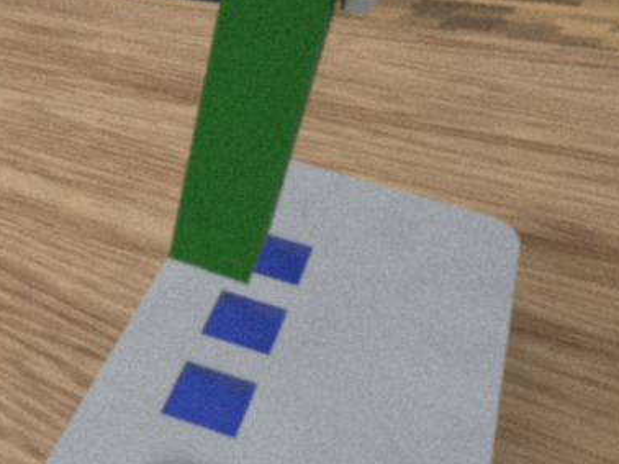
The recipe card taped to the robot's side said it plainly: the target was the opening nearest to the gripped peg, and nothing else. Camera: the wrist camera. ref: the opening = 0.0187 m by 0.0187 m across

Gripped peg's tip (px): [219, 246]
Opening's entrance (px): [210, 398]
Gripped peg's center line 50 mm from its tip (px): [274, 27]
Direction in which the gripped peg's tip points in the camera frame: [-0.17, 0.70, 0.70]
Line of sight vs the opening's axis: 42°
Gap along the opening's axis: 44.3 mm
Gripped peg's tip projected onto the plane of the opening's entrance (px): [196, 387]
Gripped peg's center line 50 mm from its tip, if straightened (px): [255, 22]
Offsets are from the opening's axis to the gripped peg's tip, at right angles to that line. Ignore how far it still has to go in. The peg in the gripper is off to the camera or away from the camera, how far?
Away from the camera, 2.6 mm.
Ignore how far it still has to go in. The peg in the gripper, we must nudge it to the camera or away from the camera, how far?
To the camera, 2.6 mm.
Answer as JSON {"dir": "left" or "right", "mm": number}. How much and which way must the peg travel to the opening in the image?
{"dir": "right", "mm": 3.6}
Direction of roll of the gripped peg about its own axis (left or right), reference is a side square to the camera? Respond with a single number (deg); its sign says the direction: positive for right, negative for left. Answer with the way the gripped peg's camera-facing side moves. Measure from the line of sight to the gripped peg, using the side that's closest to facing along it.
-7
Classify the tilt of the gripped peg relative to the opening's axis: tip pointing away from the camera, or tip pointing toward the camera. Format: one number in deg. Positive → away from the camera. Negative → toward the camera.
1
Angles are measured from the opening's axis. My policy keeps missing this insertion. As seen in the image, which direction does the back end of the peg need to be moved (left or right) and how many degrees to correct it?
Left, 4 degrees
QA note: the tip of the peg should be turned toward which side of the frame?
Right
